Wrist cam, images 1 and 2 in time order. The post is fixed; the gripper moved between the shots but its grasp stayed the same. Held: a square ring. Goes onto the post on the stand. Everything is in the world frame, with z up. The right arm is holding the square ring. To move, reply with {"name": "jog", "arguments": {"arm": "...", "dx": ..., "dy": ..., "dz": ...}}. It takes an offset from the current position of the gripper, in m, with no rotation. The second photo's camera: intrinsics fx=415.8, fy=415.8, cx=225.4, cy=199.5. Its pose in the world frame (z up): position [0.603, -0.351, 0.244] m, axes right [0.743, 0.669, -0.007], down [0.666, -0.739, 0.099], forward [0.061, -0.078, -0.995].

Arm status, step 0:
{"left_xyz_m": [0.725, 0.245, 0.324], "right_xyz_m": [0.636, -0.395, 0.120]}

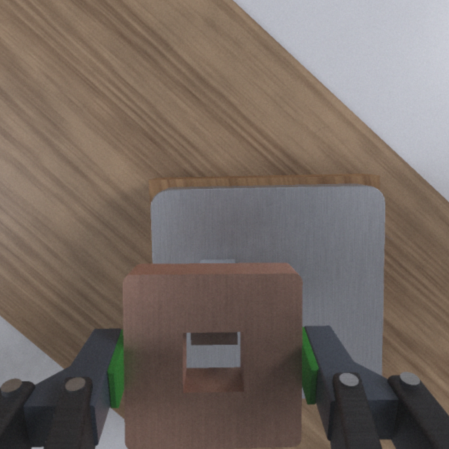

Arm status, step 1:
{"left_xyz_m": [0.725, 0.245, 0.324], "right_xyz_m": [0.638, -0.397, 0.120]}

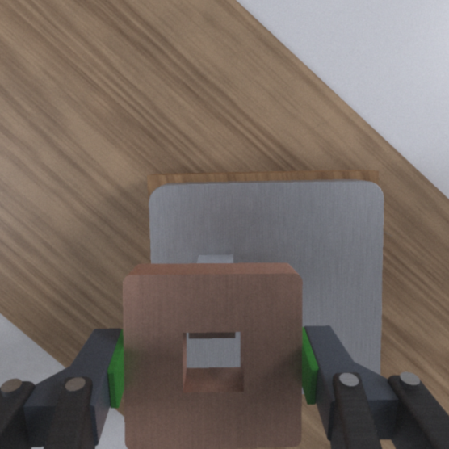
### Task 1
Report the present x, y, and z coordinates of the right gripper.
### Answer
[0.638, -0.397, 0.120]

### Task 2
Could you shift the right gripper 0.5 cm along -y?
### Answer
{"name": "jog", "arguments": {"arm": "right", "dx": 0.000, "dy": -0.005, "dz": 0.000}}
